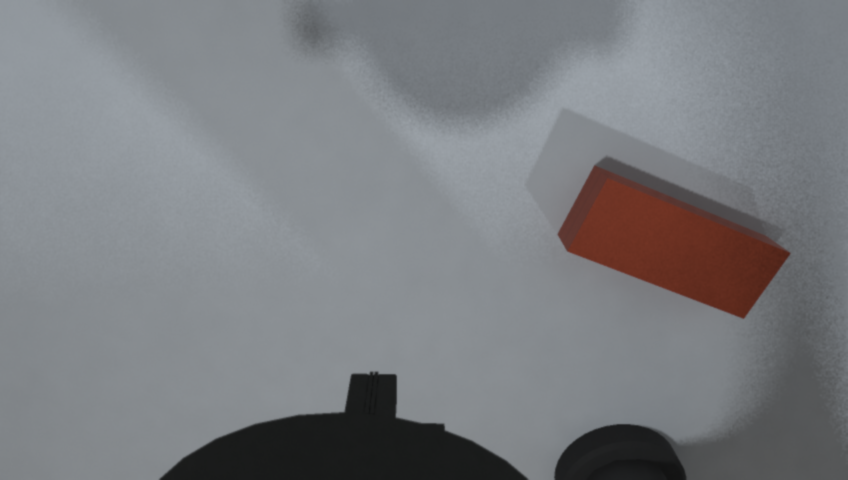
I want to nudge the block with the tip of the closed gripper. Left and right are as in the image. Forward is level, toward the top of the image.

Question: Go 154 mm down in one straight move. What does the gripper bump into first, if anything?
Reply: Nothing
